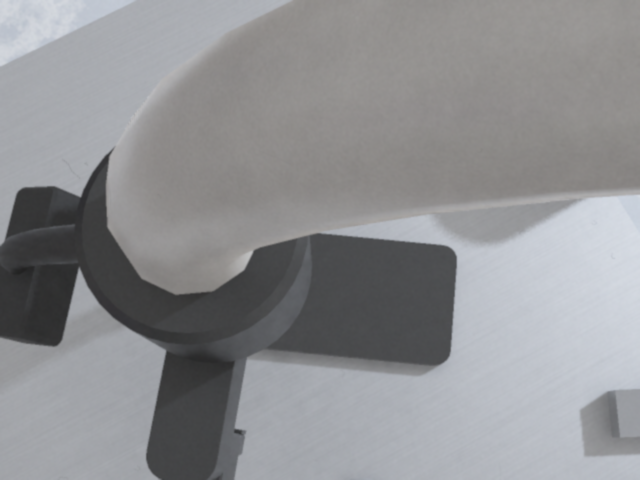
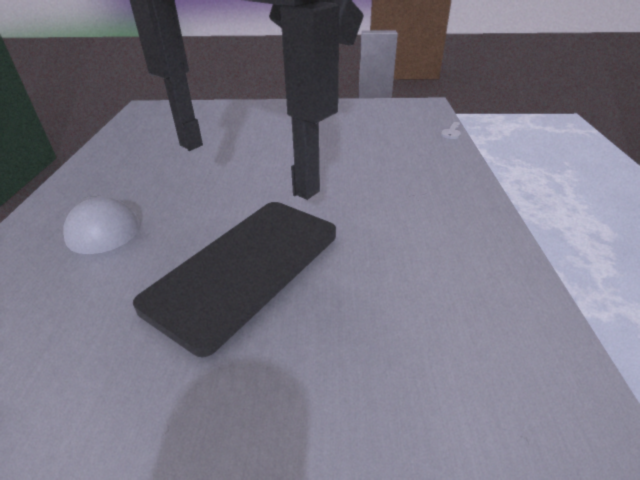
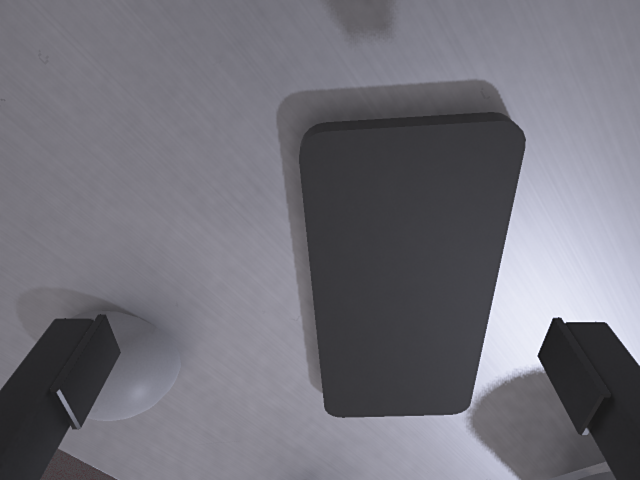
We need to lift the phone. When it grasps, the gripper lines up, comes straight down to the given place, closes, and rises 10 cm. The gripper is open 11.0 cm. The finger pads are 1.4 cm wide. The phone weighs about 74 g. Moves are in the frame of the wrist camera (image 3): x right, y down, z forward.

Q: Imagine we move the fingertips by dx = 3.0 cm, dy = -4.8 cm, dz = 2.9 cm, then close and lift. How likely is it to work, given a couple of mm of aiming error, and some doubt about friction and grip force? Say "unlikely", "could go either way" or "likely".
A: could go either way

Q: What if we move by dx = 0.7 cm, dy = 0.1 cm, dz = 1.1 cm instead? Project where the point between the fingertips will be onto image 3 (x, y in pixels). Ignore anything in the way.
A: (350, 328)

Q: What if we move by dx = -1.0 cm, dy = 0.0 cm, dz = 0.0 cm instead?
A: (288, 334)

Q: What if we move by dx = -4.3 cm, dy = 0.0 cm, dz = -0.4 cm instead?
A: (154, 337)

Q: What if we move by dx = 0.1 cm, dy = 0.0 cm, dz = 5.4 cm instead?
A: (327, 303)

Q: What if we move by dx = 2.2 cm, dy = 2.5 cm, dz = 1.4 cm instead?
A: (402, 410)

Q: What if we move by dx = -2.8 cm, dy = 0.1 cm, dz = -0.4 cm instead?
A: (212, 344)

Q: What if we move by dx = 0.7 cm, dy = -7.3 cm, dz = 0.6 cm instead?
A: (352, 60)
